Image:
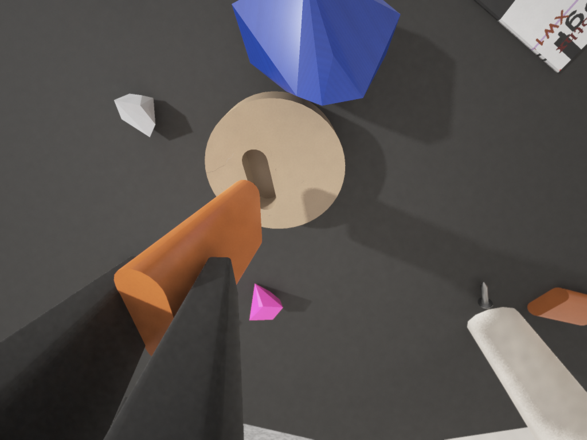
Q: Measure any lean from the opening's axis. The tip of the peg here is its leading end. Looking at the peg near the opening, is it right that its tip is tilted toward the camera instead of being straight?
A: No
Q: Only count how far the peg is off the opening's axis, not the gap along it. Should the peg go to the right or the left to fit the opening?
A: It should go to the right.
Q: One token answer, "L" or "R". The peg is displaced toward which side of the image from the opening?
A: L
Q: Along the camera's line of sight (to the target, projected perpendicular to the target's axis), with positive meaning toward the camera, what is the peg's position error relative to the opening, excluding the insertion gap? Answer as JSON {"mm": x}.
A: {"mm": -6.7}
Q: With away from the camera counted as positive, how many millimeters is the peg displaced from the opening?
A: 6.7 mm
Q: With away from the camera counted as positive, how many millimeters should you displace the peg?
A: -6.7 mm
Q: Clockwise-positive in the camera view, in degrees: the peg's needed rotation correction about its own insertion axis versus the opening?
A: -9°
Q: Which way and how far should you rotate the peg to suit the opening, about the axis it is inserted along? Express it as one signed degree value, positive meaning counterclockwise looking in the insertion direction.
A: +9°
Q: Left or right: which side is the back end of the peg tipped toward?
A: Left
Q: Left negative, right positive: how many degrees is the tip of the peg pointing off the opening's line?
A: 14°
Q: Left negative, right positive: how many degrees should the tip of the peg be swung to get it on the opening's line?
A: -14°
